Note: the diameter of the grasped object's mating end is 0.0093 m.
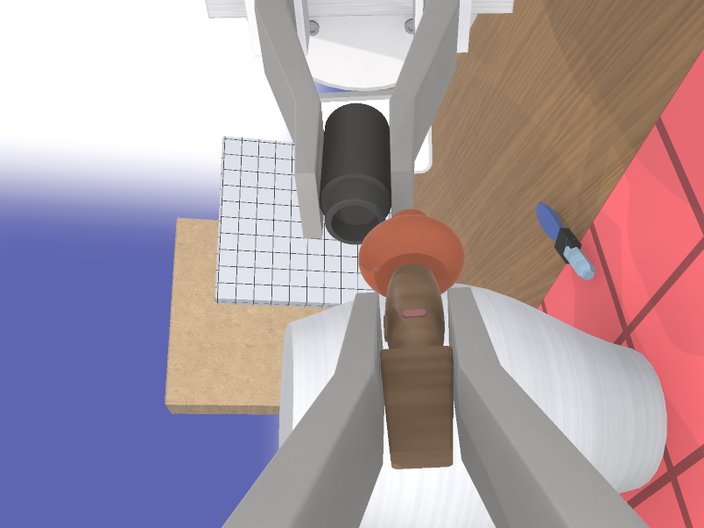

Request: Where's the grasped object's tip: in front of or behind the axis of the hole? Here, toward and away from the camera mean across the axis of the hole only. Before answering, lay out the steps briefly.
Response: Tip at [409, 224], hole at [355, 223]
Gap along the axis ≈ 2.1 mm
Pushed straight in, it lands at [409, 217]
Its miss has a component of 5.1 px toward the viewer
Scale that way ≈ 3.48 px/mm
Offset = 5.1 / 3.48 = 1.5 mm
Final answer: in front
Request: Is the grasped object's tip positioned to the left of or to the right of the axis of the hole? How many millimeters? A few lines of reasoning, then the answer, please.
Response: Tip at [409, 224], hole at [355, 223]
Gap along the axis ≈ 2.1 mm
Pushed straight in, it lands at [409, 217]
Its miss has a component of 54.3 px to the right
Scale that way ≈ 4.6 px/mm
Offset = 54.3 / 4.6 = 11.8 mm
Final answer: right, 11.8 mm
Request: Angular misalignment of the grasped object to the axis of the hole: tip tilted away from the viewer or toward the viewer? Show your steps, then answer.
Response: If it were straight, the grasped object would be seen about 42° from end-on
It's seen about 43° from end-on
Its rear end leans 43 - 42 = 1° away from the viewer, so its tip points toward the viewer
Final answer: toward
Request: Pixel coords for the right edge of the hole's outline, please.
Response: [379, 223]
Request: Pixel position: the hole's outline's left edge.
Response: [331, 224]
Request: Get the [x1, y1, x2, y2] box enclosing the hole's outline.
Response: [331, 205, 378, 241]
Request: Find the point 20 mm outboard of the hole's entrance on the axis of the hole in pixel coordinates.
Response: [353, 290]
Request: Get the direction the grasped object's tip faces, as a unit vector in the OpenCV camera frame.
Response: [-0.02, -0.77, 0.63]
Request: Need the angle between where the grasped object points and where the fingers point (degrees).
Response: 23°
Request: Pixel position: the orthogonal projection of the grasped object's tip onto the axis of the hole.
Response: [355, 230]
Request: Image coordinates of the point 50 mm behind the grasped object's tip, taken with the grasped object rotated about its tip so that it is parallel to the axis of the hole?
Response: [420, 422]
